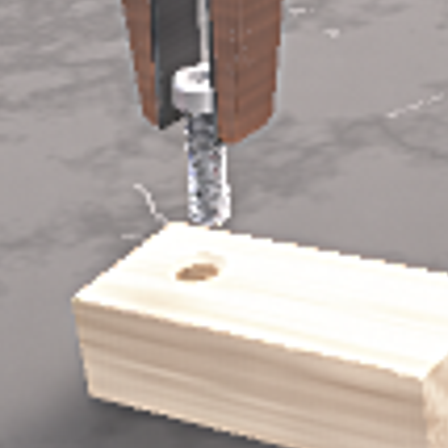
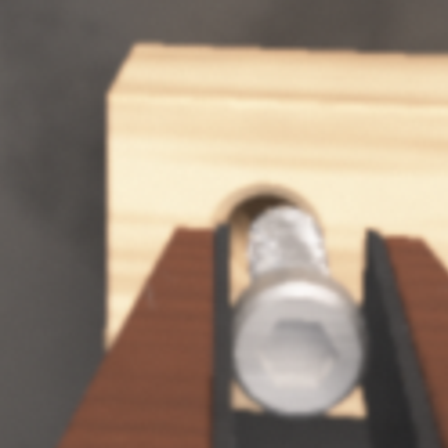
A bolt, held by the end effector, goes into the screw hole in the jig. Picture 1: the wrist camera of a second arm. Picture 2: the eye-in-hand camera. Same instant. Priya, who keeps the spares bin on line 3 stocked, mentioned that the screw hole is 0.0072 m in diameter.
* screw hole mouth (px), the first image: [196, 266]
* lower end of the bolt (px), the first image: [209, 216]
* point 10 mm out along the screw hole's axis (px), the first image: [187, 209]
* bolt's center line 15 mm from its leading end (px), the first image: [205, 128]
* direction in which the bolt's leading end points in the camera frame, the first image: [0.05, 0.89, 0.45]
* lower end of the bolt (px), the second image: [285, 242]
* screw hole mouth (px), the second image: [265, 239]
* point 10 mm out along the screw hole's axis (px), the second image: [257, 283]
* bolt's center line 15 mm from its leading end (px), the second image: [292, 309]
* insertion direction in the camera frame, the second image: [0.18, -0.27, 0.95]
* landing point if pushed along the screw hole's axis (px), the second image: [290, 210]
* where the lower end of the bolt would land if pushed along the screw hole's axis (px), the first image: [216, 261]

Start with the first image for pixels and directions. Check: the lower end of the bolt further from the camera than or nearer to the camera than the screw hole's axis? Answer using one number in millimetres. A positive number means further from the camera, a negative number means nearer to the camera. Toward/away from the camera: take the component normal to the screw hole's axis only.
0.8

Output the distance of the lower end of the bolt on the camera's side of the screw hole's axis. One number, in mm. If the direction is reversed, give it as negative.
-0.8

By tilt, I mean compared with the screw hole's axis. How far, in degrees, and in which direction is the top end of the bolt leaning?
5° to the right

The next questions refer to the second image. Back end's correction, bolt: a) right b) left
b

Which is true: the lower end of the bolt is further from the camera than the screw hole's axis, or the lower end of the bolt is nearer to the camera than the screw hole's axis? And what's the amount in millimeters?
nearer, 2.9 mm

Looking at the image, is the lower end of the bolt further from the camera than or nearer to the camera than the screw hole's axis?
nearer
